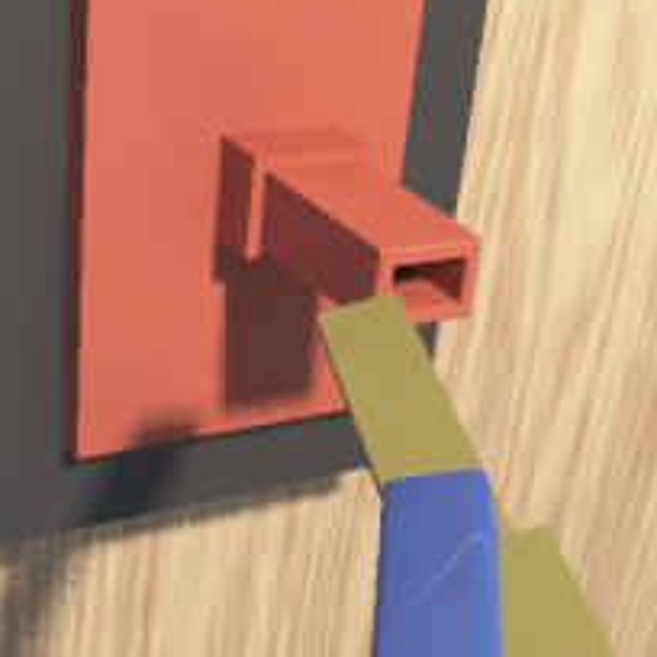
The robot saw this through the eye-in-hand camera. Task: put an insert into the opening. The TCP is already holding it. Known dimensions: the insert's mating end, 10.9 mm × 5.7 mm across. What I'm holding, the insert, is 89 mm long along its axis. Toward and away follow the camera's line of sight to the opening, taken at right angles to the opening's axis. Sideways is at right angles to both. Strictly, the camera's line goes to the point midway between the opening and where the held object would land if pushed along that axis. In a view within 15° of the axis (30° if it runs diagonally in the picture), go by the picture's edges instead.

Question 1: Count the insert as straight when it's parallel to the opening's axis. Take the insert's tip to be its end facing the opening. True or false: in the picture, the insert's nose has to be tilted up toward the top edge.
False
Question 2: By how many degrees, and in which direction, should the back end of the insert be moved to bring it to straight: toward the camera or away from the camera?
17°, away from the camera
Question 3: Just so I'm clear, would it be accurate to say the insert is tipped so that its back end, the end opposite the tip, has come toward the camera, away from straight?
Yes
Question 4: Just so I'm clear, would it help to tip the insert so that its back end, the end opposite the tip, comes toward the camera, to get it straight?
No
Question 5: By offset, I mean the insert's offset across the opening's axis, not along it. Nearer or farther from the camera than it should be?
nearer
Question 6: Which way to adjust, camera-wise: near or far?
Far.
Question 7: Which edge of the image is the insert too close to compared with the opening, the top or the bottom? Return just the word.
bottom
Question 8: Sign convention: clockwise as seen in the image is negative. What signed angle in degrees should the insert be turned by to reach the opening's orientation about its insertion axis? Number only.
-19
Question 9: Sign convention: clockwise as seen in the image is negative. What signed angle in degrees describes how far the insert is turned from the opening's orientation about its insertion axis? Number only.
19
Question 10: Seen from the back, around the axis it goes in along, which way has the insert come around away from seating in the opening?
Counterclockwise
